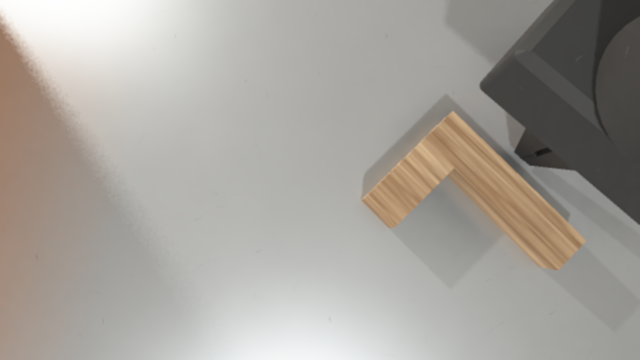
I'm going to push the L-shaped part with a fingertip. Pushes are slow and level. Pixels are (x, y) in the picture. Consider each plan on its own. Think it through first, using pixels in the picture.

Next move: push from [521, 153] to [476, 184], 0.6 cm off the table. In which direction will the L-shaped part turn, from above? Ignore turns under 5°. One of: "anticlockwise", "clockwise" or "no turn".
Center of mass: [467, 188]
Looking along the push, its line passes 0.2 cm left of the center of mass.
That leaves almost no lever to turn it.
Answer: no turn

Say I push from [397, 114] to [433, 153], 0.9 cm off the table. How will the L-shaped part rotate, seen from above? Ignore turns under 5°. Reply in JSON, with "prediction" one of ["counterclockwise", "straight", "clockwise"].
Center of mass: [467, 188]
The line of the push goes through the center of mass.
That leaves almost no lever to turn it.
Answer: {"prediction": "straight"}

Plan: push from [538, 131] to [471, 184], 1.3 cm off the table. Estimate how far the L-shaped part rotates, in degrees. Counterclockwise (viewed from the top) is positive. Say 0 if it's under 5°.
Center of mass: [467, 188]
Looking along the push, its line passes 0.1 cm right of the center of mass.
That leaves almost no lever to turn it.
Answer: 0

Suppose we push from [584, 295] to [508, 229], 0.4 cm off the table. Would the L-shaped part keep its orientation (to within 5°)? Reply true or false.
Center of mass: [467, 188]
The line of the push goes through the center of mass.
That leaves almost no lever to turn it.
Answer: true

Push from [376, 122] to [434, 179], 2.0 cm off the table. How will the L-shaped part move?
Center of mass: [467, 188]
Looking along the push, its line passes 1.4 cm right of the center of mass.
Pushing on the right turns it counterclockwise.
Answer: It slides, and turns counterclockwise by about 10° (seen from above).

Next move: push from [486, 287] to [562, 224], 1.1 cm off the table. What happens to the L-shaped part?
Center of mass: [467, 188]
Looking along the push, its line passes 5.8 cm right of the center of mass.
Pushing on the right turns it counterclockwise.
Answer: It slides, and turns counterclockwise by about 25° (seen from above).
